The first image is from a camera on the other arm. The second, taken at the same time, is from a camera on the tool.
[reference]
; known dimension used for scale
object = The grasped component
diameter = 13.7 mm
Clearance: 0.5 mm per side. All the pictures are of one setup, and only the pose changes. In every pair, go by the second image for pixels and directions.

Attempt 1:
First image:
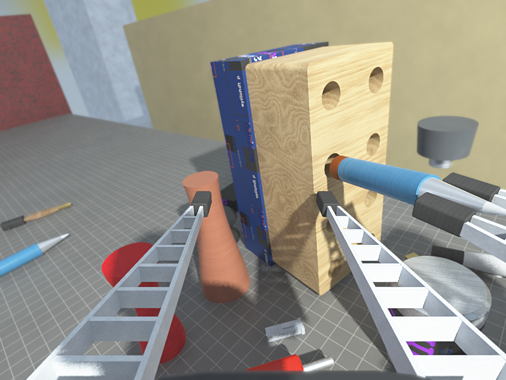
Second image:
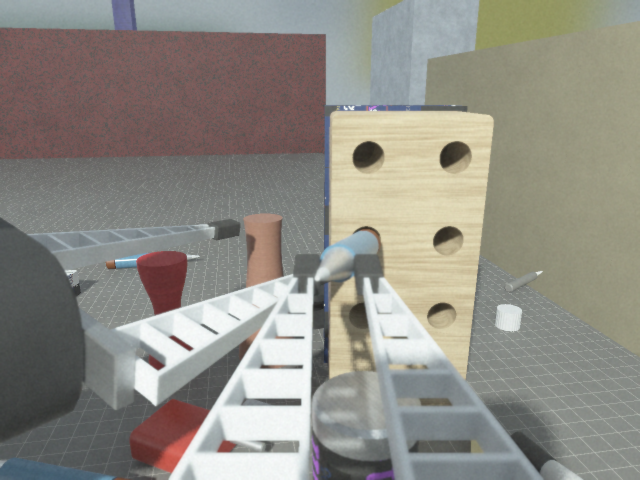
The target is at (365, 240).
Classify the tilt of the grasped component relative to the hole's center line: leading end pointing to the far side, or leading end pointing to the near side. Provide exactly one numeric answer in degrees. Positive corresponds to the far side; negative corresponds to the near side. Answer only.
14
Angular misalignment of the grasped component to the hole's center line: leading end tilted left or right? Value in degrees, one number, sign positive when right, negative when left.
11
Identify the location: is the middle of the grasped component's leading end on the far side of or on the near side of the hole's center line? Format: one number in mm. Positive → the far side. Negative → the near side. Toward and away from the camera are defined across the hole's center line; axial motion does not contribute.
0.0
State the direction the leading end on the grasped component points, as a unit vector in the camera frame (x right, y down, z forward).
[0.26, -0.13, 0.96]

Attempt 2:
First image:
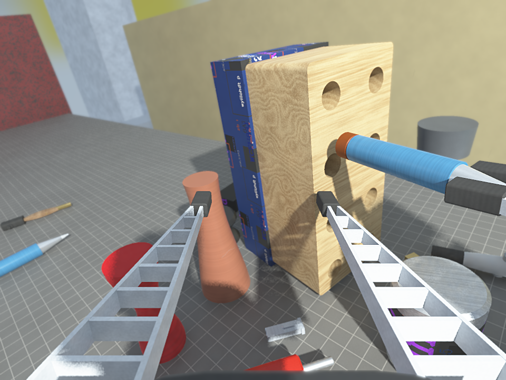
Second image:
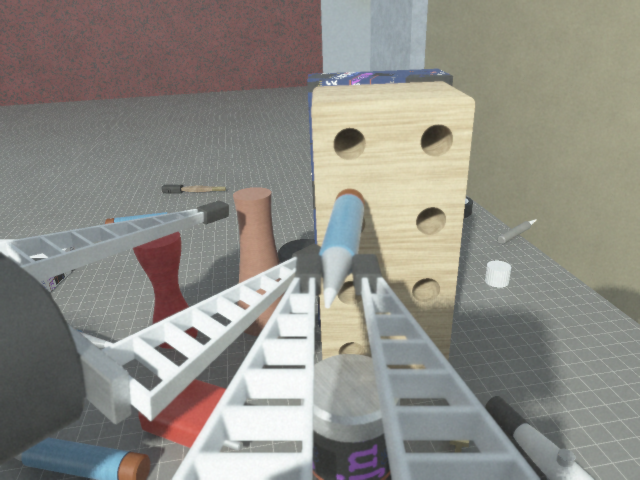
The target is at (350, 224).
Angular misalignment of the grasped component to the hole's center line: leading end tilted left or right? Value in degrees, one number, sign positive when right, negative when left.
8
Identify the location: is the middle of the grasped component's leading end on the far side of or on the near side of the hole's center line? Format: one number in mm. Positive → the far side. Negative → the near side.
-14.5
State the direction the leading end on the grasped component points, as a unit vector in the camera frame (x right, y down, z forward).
[0.13, -0.45, 0.88]

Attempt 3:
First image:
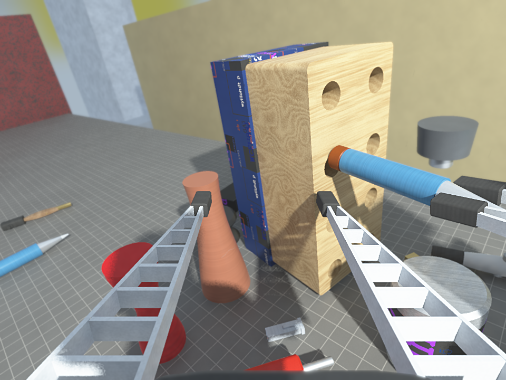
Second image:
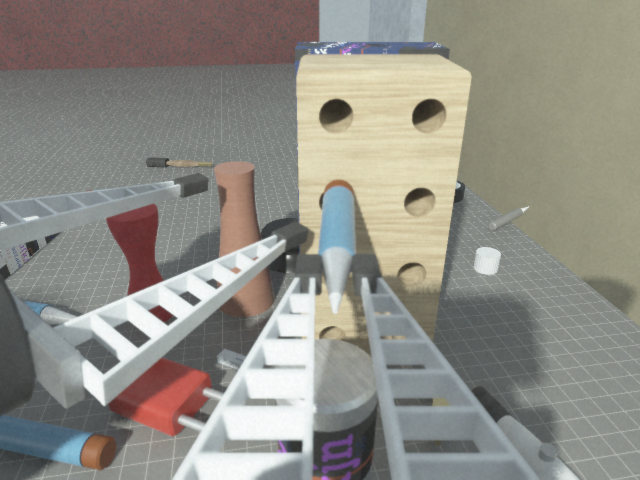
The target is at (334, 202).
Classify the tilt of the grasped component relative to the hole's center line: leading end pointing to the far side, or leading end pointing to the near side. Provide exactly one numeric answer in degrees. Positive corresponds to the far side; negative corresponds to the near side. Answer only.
-2
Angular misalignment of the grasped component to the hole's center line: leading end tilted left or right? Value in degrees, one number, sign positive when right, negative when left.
3
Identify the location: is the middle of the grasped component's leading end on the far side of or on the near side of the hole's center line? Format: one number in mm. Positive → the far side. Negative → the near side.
-4.9
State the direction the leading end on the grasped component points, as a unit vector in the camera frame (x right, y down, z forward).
[0.05, -0.52, 0.86]

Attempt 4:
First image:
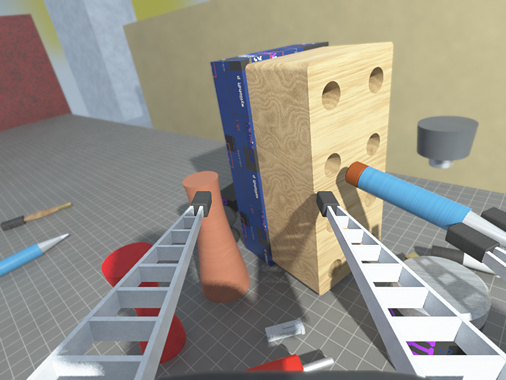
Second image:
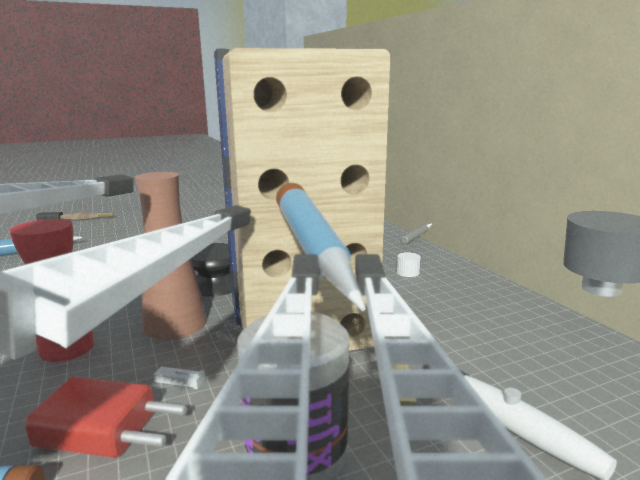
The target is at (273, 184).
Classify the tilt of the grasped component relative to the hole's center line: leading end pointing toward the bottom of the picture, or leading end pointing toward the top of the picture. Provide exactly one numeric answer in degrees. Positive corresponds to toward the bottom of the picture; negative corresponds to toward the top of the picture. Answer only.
-11
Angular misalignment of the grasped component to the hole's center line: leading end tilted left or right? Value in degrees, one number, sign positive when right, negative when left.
-4
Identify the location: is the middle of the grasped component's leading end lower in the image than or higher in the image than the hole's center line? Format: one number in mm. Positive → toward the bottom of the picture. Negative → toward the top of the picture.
4.0
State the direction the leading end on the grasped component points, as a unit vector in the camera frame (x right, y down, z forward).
[-0.30, -0.49, 0.82]

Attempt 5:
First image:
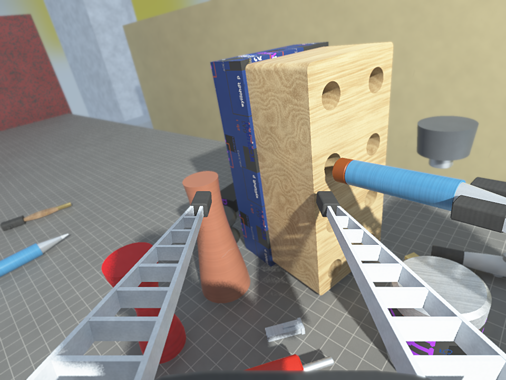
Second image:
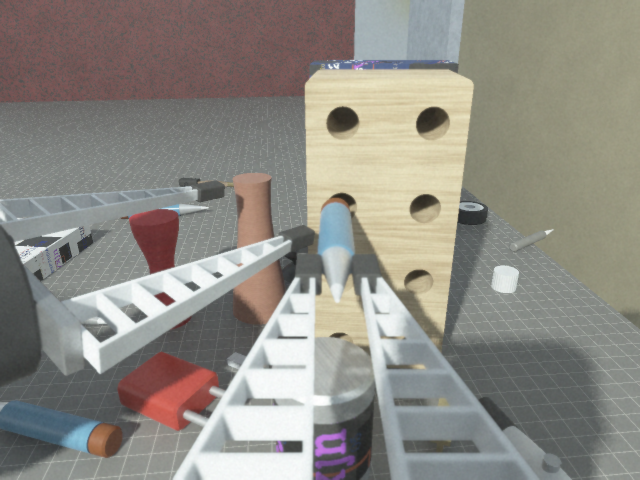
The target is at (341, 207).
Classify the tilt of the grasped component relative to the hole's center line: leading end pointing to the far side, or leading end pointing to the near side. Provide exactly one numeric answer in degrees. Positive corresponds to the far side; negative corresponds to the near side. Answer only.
3
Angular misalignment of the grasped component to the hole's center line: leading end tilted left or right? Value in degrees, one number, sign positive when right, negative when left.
-3
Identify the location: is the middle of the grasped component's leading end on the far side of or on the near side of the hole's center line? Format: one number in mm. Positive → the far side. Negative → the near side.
0.0
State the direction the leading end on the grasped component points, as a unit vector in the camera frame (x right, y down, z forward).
[0.02, -0.38, 0.92]
